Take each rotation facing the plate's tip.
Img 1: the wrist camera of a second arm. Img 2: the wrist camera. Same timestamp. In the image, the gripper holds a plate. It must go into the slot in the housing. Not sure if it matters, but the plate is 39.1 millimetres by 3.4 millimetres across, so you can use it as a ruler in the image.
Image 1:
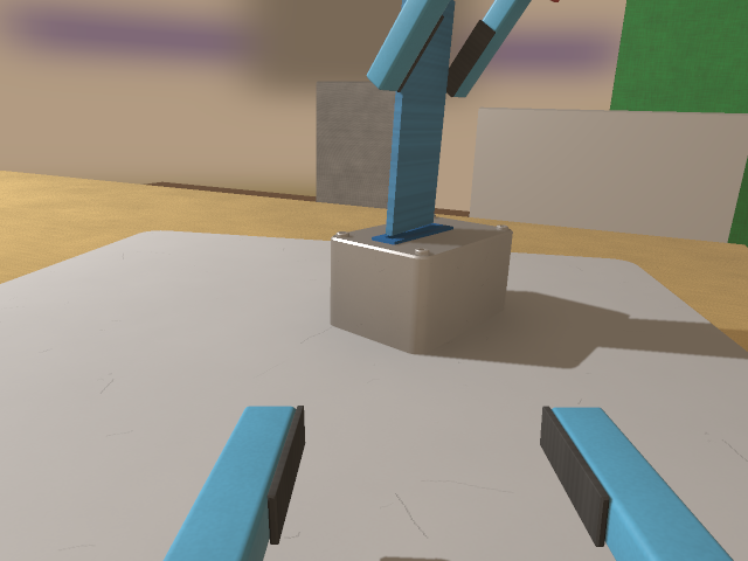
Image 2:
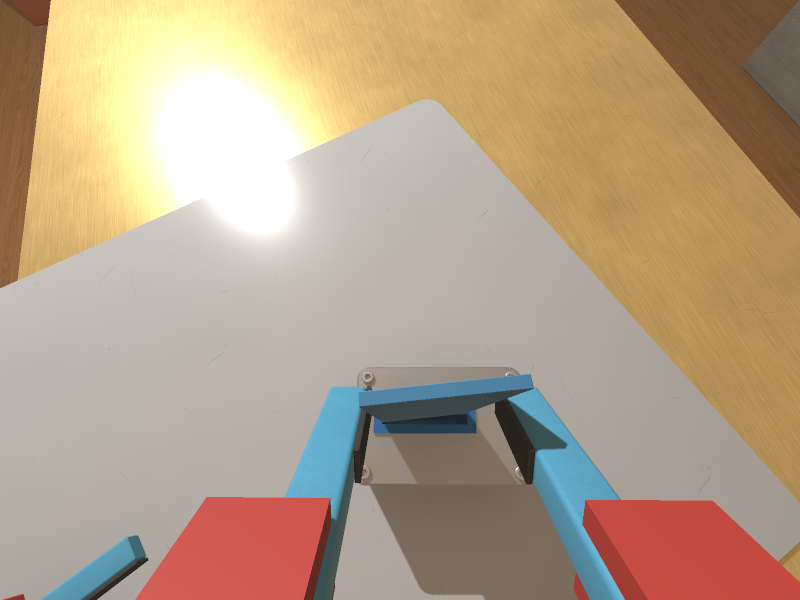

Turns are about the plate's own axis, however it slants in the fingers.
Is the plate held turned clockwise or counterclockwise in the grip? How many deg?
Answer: clockwise, 6 deg

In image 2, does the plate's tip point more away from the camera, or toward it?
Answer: away
